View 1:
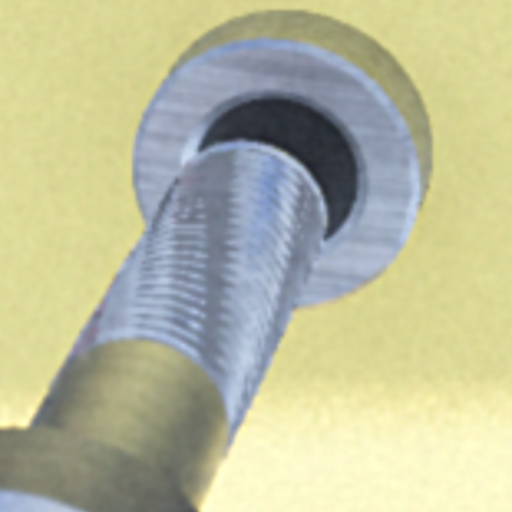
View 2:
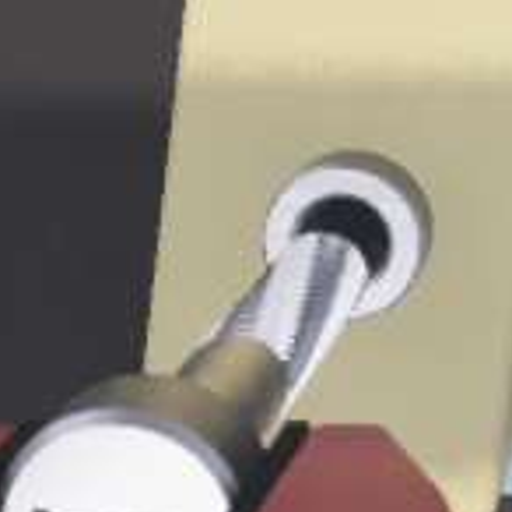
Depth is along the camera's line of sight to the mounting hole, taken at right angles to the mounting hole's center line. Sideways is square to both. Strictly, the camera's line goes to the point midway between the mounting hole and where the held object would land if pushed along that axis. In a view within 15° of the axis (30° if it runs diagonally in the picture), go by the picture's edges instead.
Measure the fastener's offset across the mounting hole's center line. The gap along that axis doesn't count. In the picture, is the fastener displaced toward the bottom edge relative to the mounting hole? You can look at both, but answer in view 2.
Yes

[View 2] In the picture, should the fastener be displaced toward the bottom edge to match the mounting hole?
No
